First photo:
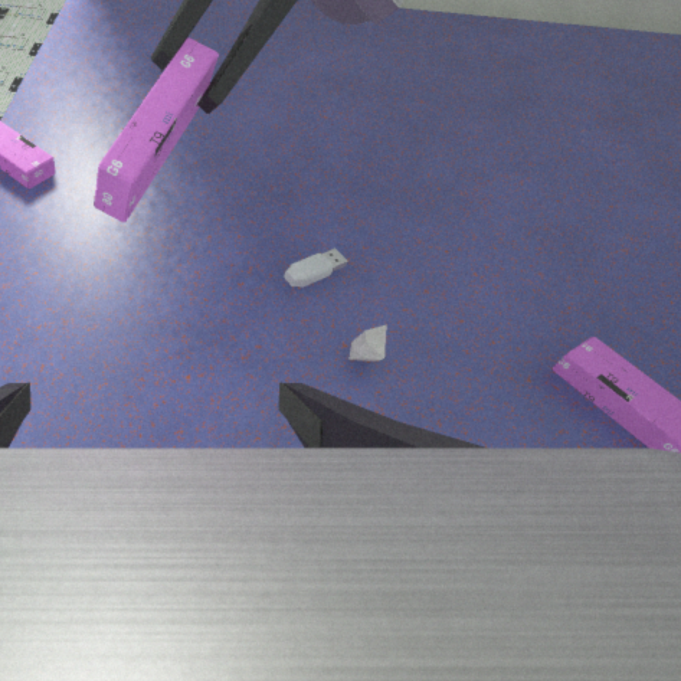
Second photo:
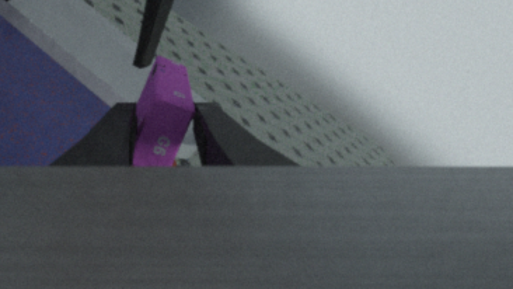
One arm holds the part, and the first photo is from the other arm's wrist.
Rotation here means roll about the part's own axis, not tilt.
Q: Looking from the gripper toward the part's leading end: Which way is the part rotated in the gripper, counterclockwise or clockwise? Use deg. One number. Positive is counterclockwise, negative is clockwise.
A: -22
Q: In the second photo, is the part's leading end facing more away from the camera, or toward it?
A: away
